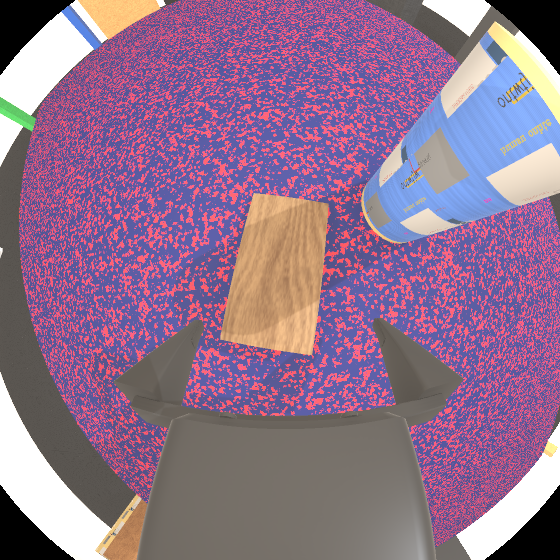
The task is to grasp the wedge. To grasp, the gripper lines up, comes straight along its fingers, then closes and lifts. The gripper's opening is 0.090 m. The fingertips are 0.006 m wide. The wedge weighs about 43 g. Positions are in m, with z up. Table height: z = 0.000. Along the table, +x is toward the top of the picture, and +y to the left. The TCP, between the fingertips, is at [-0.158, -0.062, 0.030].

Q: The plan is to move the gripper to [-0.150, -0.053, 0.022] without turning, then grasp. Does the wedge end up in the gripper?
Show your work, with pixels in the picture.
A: Open fingertips: [194, 306] and [353, 305]
Their height above the table: 0.022 m
Way in: clear.
The fingers overlap it by 0.005 m from their tips.
Width at the pads: 0.050 m
Once gripped, the pads press on it about 15° from head-on.
Weight: about 43 g
Center of mass: [276, 285]
The pads can hold that.
Answer: Yes

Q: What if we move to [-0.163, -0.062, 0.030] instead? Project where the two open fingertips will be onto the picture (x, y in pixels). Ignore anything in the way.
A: [203, 332] and [372, 330]

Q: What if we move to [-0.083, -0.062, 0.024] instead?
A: [210, 191] and [364, 188]
